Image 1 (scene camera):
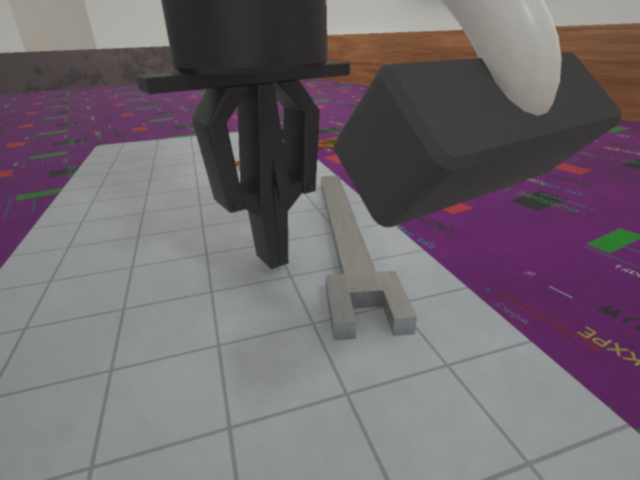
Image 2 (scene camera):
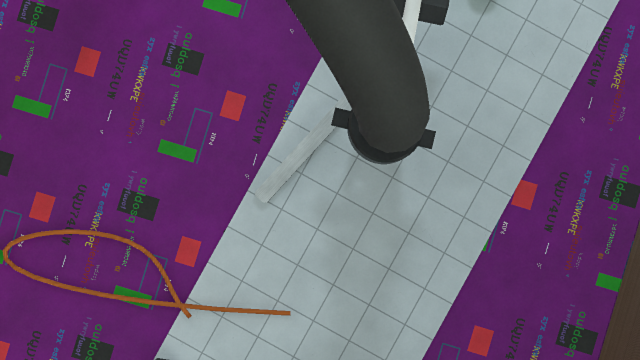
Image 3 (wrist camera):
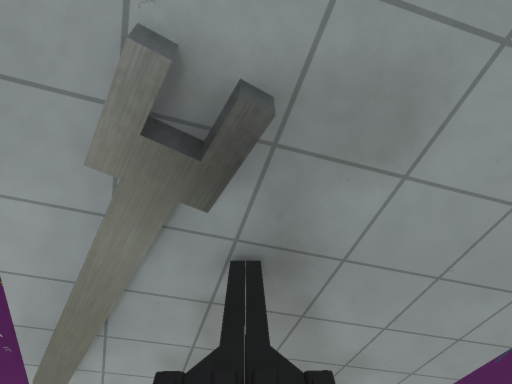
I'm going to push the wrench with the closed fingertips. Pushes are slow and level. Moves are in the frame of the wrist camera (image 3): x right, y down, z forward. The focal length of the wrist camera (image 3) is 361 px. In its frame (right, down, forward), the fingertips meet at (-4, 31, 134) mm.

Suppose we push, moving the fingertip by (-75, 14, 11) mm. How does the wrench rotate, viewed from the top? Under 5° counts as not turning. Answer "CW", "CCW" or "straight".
CW

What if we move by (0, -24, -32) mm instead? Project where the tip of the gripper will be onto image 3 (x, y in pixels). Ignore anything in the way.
(242, 217)

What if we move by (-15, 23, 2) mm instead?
(206, 336)

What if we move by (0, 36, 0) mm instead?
(245, 374)

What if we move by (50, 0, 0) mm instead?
(381, 276)
